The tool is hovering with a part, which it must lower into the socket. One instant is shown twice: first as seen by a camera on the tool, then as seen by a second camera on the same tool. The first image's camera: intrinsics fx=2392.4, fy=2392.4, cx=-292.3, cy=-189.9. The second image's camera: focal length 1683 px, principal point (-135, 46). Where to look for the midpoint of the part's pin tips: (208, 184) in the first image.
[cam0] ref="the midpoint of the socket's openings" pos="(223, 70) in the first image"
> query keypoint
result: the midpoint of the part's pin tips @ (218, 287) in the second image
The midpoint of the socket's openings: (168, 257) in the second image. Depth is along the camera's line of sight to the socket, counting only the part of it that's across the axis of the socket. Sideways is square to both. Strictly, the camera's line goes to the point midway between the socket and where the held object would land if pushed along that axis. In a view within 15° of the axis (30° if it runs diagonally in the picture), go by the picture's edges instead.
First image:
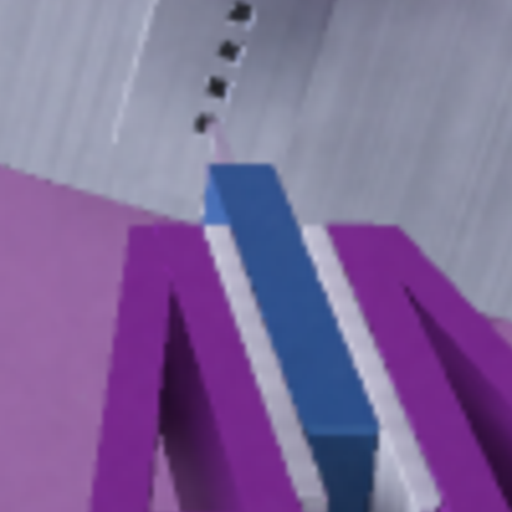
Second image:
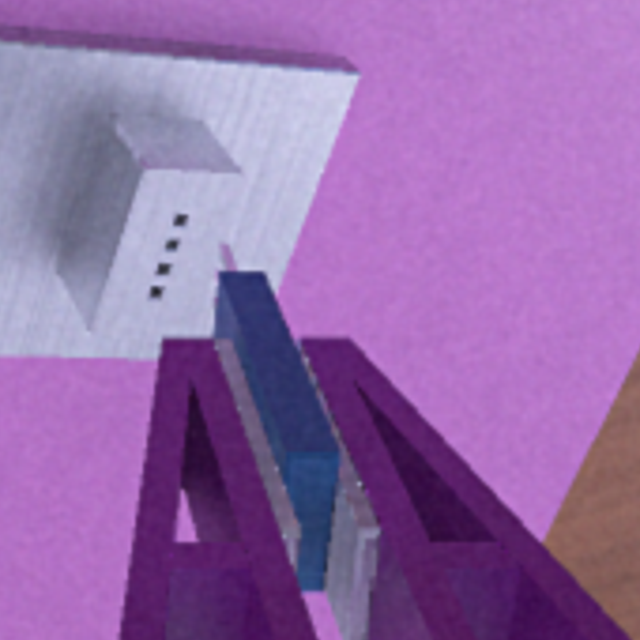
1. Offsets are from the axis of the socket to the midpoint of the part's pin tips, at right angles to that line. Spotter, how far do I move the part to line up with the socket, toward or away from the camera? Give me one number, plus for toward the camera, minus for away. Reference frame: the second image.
-3 mm
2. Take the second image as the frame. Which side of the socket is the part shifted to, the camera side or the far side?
The camera side, 3 mm.
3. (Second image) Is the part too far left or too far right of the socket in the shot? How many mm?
Right, 2 mm
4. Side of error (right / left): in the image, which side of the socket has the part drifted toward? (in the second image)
Right
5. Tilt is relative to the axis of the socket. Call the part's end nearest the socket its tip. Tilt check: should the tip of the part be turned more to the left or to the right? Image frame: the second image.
left
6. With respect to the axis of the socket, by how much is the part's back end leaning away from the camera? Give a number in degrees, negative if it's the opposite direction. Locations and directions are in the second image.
-13
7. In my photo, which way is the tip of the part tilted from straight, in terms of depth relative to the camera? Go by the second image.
Away from the camera
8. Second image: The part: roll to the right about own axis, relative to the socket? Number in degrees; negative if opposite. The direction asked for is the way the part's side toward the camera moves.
-12
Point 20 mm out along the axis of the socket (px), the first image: (209, 210)
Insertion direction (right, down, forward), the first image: [0.24, -0.27, 0.93]
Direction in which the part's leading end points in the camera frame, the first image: [0.01, -0.38, 0.92]
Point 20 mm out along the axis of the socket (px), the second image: (267, 407)
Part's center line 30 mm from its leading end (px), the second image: (305, 524)
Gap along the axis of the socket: 9 mm
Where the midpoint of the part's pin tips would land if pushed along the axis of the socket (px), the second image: (175, 224)
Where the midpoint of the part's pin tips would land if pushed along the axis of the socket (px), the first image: (214, 122)
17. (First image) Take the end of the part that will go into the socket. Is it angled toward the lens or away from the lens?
Toward the lens
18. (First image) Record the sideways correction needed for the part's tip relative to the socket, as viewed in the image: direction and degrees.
Right, 14°
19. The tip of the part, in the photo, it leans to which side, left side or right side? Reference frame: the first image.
left
